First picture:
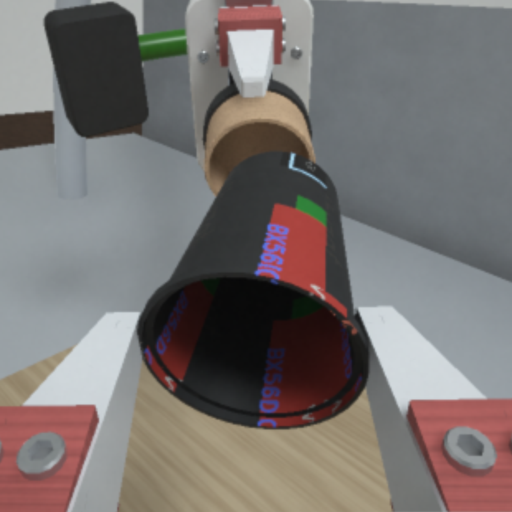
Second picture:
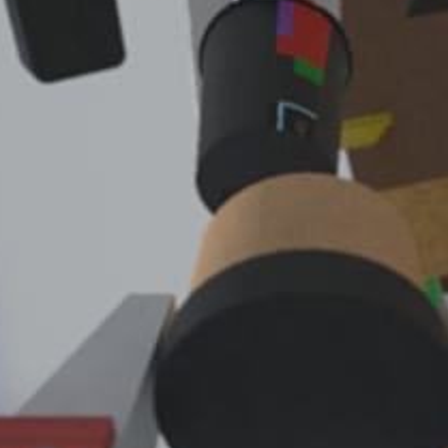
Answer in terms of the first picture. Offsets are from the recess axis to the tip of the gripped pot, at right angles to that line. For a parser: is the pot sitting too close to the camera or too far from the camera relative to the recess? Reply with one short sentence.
It is too close to the camera.

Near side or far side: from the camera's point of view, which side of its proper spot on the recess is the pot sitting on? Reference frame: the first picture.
Near side

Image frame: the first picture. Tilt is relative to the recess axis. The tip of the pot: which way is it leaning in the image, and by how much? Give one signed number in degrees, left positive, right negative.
-10°

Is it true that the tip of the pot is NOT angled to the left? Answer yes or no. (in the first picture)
yes

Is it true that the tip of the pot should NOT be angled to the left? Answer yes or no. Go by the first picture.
no

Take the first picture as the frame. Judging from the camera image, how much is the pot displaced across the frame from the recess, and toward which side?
5 mm toward the right

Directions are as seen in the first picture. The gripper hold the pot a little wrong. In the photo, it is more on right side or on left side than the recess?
Right side
